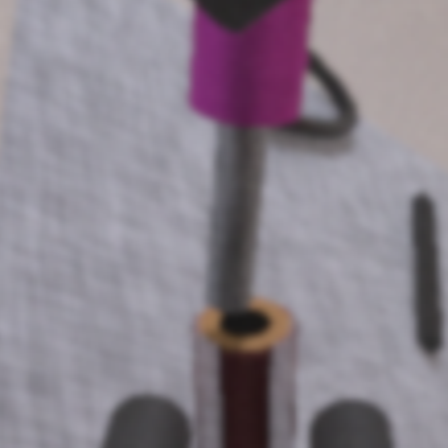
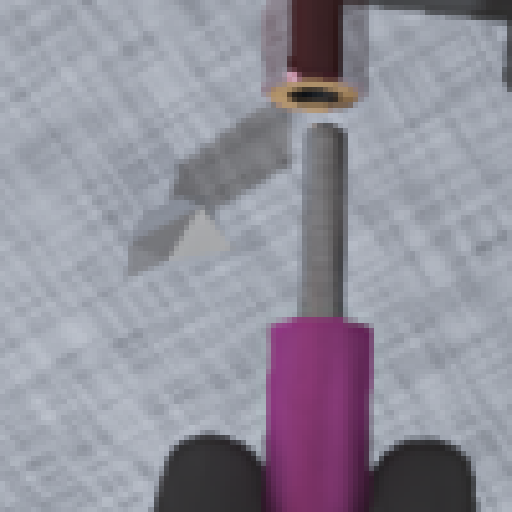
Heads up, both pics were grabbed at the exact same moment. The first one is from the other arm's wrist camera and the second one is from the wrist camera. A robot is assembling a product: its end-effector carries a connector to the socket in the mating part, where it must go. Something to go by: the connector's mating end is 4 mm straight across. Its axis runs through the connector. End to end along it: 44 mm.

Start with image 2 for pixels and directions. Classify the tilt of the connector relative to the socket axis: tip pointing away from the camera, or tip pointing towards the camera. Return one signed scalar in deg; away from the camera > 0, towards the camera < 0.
5.1

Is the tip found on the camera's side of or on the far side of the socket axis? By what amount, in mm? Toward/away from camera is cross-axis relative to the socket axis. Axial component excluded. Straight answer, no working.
1.3 mm to the far side

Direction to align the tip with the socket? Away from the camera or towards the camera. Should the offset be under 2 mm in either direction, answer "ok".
ok

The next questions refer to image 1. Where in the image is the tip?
(227, 304)

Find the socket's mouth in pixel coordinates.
(244, 322)

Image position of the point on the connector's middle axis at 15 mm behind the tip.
(241, 140)

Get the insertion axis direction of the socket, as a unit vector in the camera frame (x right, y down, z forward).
[0.04, 0.89, 0.45]

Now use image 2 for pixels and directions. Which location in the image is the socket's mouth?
(314, 96)

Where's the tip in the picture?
(326, 129)

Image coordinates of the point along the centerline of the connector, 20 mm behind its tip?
(320, 353)

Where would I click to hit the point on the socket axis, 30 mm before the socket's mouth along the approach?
(305, 445)

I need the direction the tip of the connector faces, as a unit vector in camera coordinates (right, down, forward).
[0.04, -0.92, 0.38]

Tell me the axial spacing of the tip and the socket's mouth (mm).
2.6

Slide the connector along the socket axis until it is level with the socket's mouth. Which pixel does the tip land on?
(326, 101)

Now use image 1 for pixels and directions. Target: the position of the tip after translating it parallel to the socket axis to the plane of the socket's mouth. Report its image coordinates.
(228, 329)

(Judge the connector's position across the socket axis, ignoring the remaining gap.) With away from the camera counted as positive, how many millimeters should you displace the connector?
1.0 mm

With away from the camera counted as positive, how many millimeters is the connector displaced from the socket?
-1.0 mm
